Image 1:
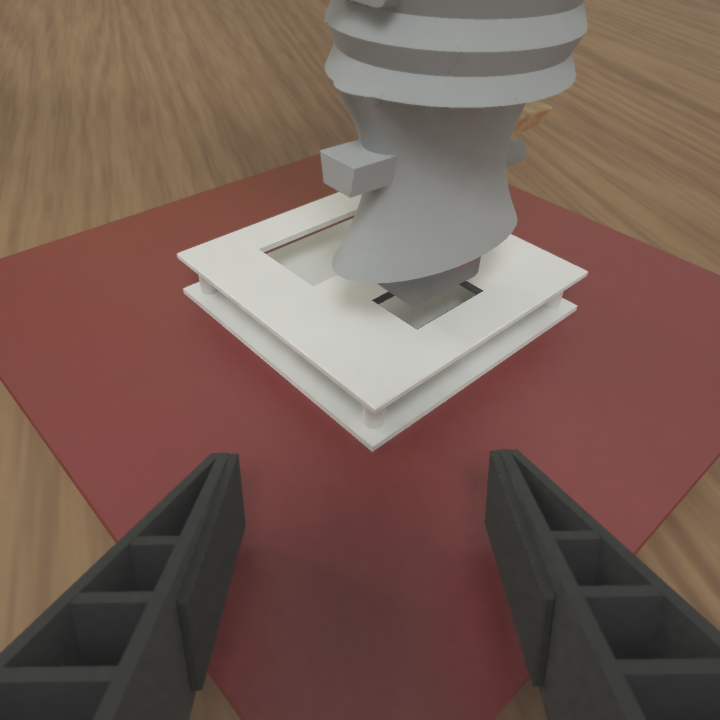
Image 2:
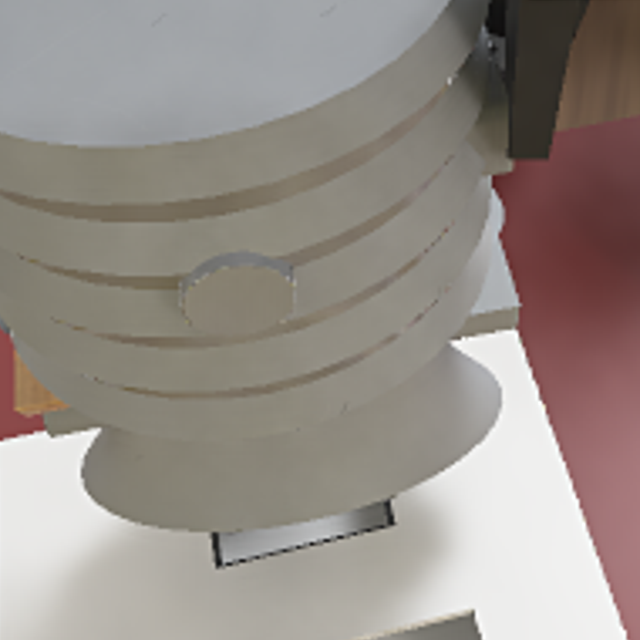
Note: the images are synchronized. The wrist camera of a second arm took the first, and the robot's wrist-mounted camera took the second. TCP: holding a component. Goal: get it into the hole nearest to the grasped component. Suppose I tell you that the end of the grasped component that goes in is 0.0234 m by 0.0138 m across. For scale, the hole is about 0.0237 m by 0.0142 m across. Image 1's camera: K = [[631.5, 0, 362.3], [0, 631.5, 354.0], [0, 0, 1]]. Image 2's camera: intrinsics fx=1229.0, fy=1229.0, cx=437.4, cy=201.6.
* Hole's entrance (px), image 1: (428, 295)
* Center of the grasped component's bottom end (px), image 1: (425, 279)
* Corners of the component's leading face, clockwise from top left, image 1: (375, 282), (437, 254), (474, 276), (411, 307)
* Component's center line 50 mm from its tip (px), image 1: (451, 68)
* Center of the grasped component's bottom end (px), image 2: (305, 474)
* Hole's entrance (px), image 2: (297, 496)
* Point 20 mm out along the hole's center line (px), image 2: (280, 423)
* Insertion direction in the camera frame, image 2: [0.02, 0.66, 0.75]
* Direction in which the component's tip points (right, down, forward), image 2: [0.04, 0.65, 0.76]
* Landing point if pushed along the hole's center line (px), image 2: (309, 494)
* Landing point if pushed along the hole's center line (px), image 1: (423, 298)
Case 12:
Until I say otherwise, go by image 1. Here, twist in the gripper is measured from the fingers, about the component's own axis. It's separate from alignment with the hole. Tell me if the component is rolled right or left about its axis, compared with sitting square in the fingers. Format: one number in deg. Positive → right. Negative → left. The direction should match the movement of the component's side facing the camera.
12
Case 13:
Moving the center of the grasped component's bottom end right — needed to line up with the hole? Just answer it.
Yes
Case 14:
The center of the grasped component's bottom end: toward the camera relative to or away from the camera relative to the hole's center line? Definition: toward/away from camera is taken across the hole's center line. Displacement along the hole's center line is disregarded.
Toward
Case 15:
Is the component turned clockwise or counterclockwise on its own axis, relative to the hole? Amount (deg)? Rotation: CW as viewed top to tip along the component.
Clockwise, 2°
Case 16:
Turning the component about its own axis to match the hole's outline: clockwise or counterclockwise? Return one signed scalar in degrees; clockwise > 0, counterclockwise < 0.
-2
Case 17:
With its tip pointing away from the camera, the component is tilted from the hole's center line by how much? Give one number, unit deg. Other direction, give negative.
-1
